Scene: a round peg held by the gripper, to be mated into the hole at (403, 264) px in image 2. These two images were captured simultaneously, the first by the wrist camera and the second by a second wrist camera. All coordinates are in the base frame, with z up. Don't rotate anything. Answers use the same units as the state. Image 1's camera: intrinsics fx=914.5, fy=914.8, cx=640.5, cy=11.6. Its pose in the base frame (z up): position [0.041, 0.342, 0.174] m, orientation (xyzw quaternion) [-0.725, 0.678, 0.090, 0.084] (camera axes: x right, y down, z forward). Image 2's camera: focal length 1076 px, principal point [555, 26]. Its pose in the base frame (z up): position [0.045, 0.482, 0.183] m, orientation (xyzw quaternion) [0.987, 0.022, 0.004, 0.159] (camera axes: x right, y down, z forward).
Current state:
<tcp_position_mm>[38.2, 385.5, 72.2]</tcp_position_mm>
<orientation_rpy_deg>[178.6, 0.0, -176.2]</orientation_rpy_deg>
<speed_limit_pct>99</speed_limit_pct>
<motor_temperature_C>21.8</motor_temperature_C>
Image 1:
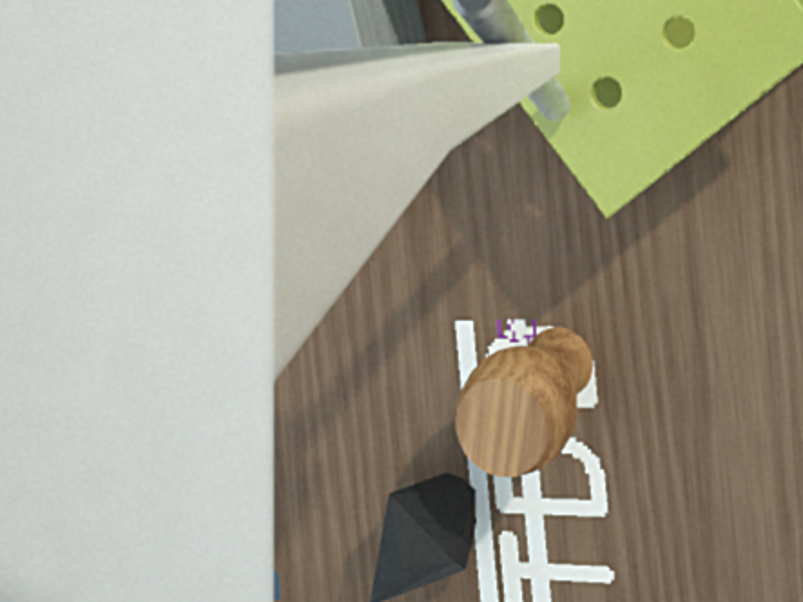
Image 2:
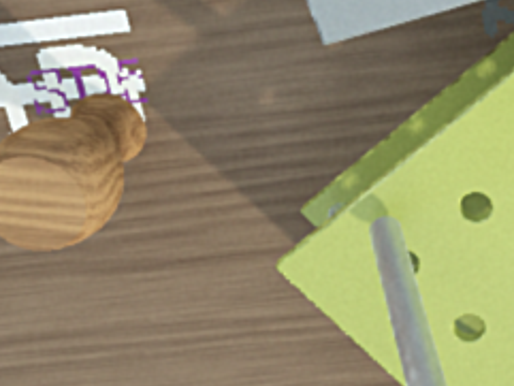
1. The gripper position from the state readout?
[38.2, 385.5, 72.2]

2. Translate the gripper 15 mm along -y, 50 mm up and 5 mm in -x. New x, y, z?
[33.2, 370.5, 122.2]

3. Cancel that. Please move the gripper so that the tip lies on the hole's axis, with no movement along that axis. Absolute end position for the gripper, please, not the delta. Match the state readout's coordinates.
[41.0, 377.3, 72.2]

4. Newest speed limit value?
99%
